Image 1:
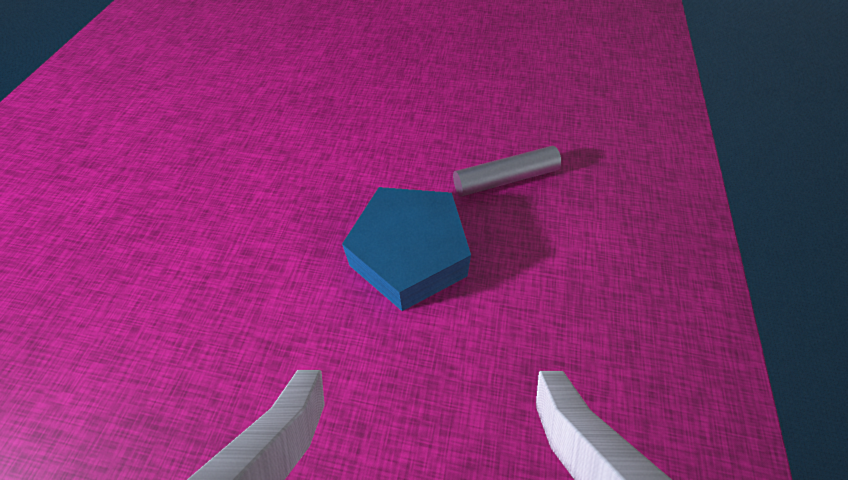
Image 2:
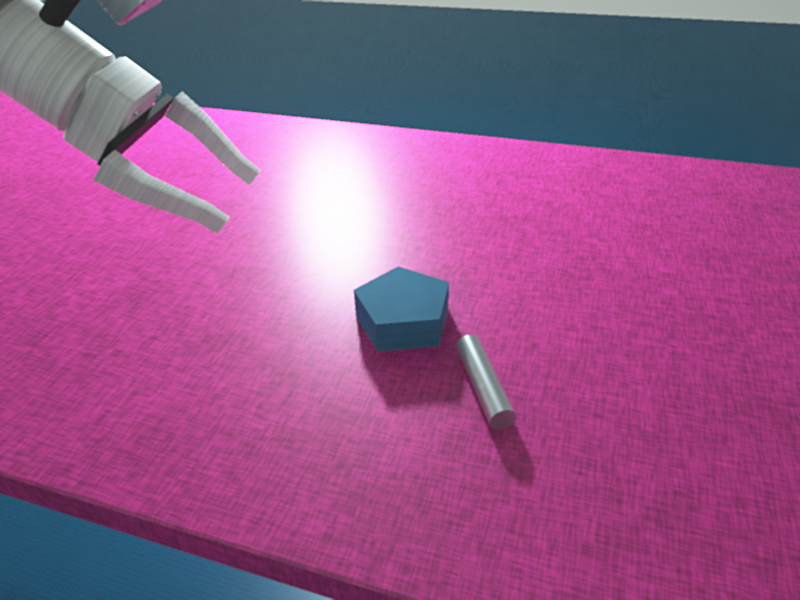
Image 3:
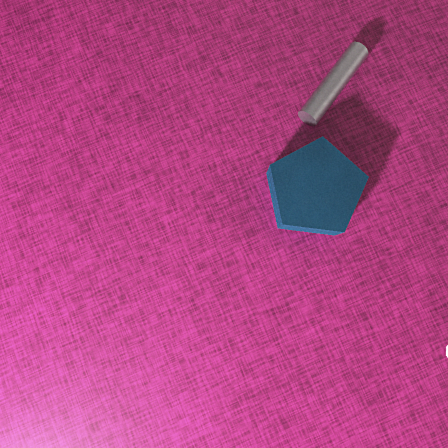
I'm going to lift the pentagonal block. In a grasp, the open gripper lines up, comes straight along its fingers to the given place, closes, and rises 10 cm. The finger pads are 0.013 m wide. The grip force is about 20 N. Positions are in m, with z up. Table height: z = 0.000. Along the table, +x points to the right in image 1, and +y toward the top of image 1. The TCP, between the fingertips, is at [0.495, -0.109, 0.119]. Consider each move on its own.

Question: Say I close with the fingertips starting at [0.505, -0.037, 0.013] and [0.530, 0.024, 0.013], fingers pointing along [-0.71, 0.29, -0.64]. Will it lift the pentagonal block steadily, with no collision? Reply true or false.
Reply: false

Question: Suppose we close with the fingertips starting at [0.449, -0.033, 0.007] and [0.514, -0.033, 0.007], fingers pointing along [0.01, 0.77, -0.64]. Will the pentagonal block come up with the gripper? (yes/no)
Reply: no

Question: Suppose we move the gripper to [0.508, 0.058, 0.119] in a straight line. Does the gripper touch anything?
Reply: No.

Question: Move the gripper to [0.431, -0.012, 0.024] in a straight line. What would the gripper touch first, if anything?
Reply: The pentagonal block

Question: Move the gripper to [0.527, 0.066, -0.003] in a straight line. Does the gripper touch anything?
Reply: Yes.

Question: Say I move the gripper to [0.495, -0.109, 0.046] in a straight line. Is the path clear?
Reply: Yes
